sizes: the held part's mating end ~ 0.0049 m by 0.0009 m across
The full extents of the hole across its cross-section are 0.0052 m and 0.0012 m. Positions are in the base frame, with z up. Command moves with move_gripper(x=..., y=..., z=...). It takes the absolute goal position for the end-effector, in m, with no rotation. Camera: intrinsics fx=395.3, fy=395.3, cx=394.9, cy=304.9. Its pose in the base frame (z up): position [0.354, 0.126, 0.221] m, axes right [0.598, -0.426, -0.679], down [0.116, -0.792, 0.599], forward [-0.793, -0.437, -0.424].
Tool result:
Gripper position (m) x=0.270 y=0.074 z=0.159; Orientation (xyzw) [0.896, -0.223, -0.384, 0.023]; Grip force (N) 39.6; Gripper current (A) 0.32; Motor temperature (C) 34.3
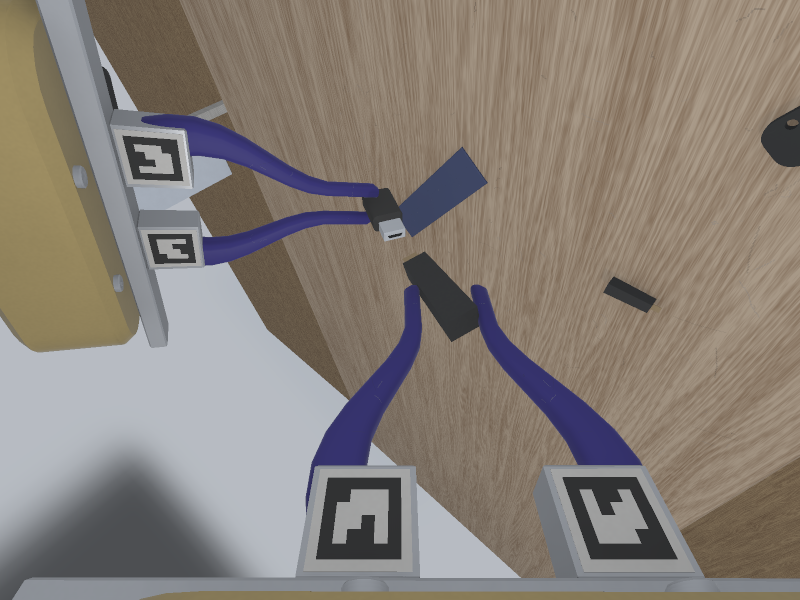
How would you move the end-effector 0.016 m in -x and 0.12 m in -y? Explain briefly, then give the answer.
Now at x=0.270 y=0.074 z=0.159
Move by x=-0.016 y=-0.120 z=0.000
x: 0.270 - 0.016 = 0.254
y: 0.074 - 0.120 = -0.046
z: 0.159 + 0.000 = 0.159
Answer: move_gripper(x=0.254, y=-0.046, z=0.159)
